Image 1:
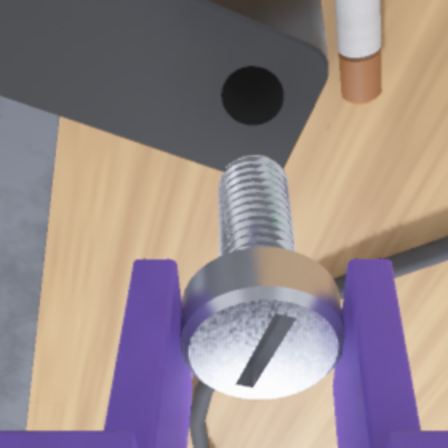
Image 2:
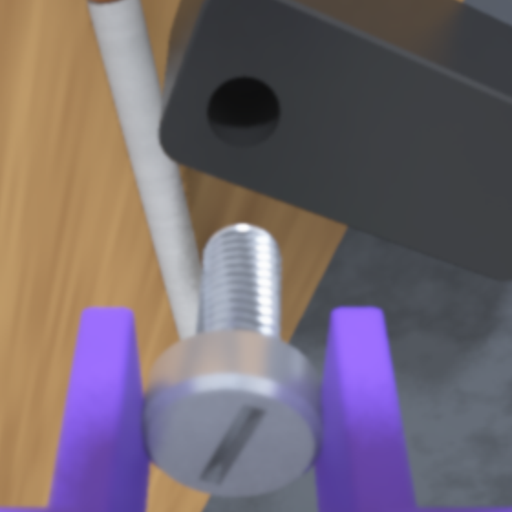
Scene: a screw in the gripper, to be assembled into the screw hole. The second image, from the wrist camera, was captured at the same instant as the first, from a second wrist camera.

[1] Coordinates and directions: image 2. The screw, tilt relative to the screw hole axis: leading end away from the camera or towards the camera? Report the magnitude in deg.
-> 0.0°
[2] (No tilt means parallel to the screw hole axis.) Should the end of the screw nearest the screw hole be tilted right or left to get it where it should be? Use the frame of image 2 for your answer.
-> left
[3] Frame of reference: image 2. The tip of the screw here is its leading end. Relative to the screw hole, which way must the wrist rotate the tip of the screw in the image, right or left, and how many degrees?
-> Left, 2.6 degrees
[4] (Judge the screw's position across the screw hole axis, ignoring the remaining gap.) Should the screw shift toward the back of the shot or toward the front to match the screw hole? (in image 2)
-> Toward the front
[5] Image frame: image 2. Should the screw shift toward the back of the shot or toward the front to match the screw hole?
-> Toward the front
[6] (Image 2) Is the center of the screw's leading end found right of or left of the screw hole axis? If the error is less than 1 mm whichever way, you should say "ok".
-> ok
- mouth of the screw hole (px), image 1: (252, 96)
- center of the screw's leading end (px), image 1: (253, 183)
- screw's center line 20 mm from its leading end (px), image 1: (259, 280)
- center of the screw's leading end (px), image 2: (242, 255)
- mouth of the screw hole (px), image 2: (243, 113)
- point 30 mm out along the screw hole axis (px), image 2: (245, 233)
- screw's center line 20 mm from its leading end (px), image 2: (235, 364)
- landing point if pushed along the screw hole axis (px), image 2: (240, 135)
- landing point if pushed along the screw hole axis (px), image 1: (254, 77)
